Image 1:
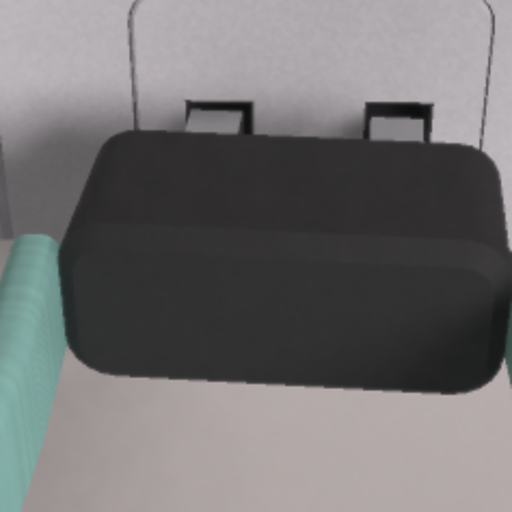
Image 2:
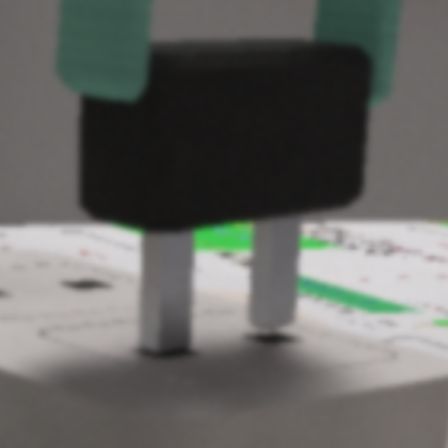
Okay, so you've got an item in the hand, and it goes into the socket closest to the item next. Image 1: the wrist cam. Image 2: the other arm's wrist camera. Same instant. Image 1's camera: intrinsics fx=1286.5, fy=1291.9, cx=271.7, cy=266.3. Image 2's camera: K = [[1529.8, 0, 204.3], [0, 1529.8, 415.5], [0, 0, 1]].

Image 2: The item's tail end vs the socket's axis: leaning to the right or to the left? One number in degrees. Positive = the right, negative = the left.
-2.8
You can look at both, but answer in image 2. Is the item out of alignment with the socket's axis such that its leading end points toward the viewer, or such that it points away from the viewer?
Away
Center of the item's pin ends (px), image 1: (306, 127)
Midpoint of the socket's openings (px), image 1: (308, 123)
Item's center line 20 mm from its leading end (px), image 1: (295, 211)
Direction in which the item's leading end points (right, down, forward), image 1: [0.08, -0.55, 0.83]
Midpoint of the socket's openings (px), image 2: (221, 344)
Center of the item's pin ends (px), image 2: (219, 336)
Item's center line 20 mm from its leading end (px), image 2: (226, 197)
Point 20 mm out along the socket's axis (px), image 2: (235, 204)
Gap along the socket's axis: 1.1 mm
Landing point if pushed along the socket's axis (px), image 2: (219, 344)
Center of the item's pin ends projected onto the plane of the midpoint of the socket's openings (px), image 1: (306, 123)
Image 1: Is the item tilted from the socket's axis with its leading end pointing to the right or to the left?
Right
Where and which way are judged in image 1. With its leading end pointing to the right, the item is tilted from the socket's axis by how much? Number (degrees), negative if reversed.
4.0
